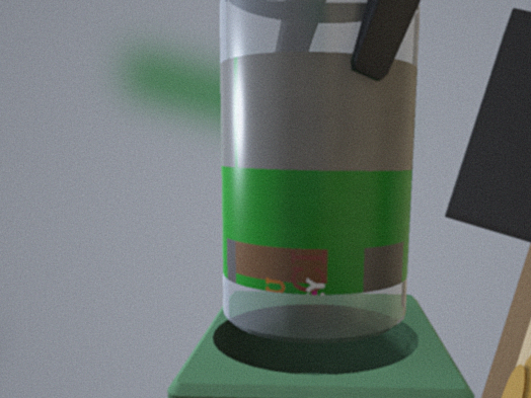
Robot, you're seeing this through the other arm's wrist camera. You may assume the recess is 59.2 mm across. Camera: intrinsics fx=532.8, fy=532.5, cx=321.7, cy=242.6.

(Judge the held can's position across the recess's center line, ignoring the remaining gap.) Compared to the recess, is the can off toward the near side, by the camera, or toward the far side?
Toward the far side, 9.3 mm.
